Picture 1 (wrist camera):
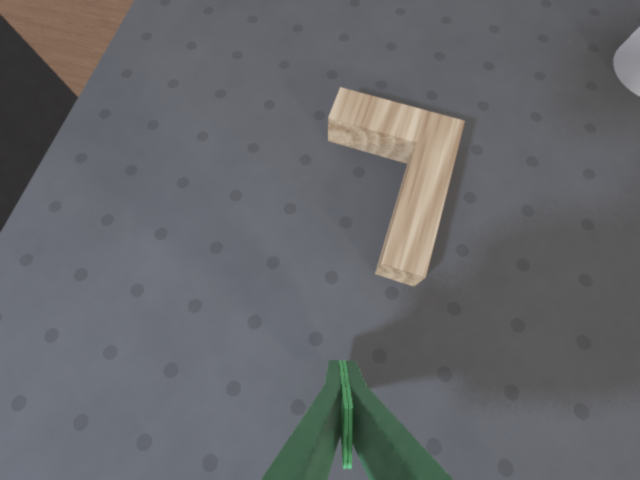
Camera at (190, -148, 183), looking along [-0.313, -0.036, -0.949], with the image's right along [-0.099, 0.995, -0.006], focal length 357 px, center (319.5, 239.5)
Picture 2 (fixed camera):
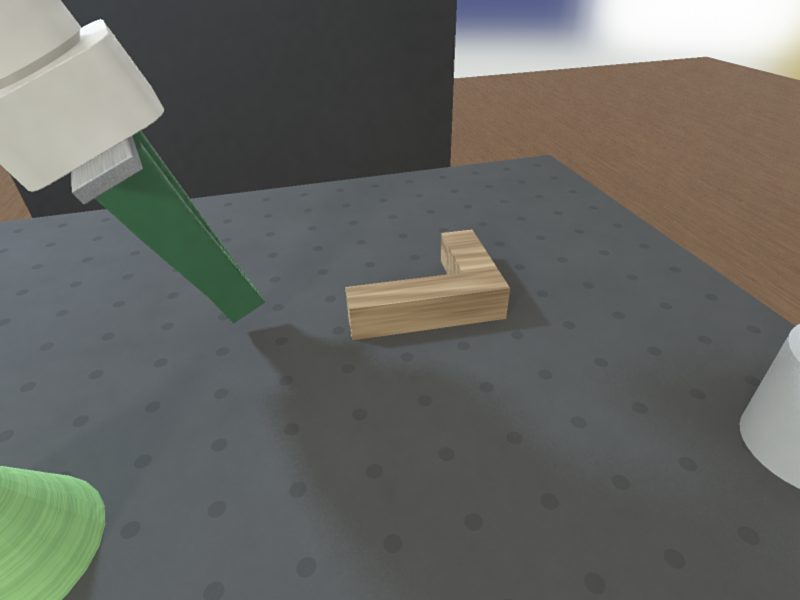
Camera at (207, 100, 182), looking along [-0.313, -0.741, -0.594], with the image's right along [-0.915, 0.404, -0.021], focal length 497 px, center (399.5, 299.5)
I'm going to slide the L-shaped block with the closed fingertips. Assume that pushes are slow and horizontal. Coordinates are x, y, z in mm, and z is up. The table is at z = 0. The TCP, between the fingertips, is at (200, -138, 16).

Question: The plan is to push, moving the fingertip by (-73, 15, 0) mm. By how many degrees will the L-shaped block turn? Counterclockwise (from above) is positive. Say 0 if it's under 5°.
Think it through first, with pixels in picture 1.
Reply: The push goes from (342, 383) to (384, 229).
In picture 1, it goes mostly up.
The center of mass is at (403, 170). Projected to the push's height, it's at (405, 166).
The push's line passes through the center of mass.
Pushing up, through the center of mass, slides it with almost no turn.
Answer: 0
